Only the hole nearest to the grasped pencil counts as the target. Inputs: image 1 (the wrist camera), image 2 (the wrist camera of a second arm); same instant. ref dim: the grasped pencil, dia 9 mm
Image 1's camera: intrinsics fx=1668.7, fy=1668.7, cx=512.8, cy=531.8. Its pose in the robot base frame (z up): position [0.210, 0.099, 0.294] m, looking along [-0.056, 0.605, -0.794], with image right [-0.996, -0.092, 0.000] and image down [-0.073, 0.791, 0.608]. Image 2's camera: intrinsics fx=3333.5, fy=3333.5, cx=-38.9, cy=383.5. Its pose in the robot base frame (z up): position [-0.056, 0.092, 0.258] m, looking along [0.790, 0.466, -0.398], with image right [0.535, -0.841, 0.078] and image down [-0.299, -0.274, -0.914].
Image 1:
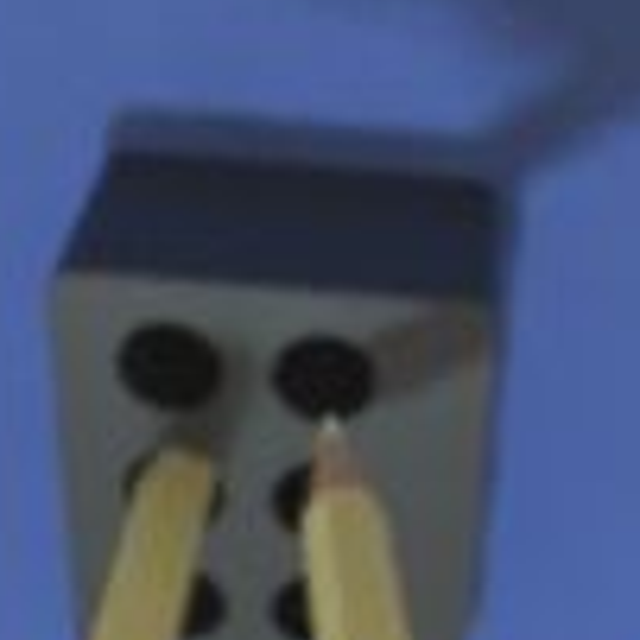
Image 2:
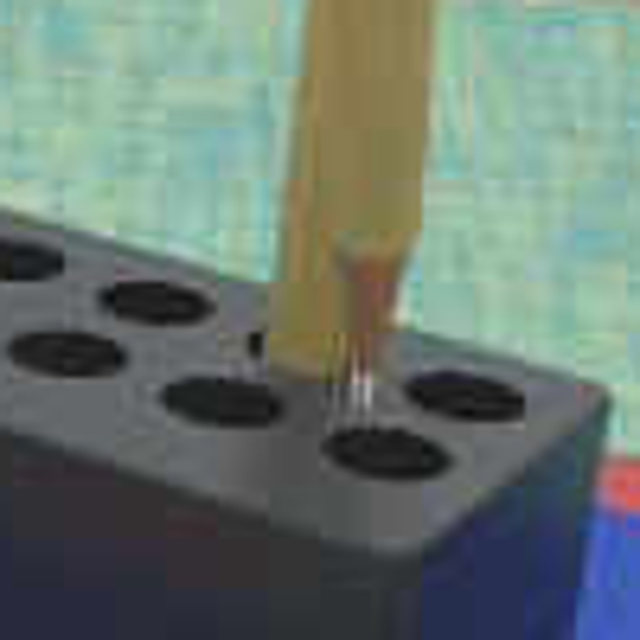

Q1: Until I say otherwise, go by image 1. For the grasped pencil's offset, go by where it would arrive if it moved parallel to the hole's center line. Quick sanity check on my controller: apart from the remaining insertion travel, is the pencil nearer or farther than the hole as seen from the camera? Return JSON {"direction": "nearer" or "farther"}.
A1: {"direction": "farther"}
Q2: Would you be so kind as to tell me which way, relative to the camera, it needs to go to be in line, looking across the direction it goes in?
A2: Toward the camera
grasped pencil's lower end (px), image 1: [328, 420]
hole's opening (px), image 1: [324, 379]
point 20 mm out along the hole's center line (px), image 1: [307, 477]
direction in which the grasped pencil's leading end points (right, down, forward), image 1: [-0.17, -0.61, 0.78]
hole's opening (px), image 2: [387, 453]
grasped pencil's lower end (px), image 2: [361, 409]
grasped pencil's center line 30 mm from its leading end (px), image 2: [379, 137]
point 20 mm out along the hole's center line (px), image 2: [414, 264]
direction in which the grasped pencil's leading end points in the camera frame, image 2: [0.01, 0.85, 0.53]
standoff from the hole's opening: 4 mm
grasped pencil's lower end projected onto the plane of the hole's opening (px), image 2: [356, 448]
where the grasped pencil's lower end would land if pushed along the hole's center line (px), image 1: [331, 401]
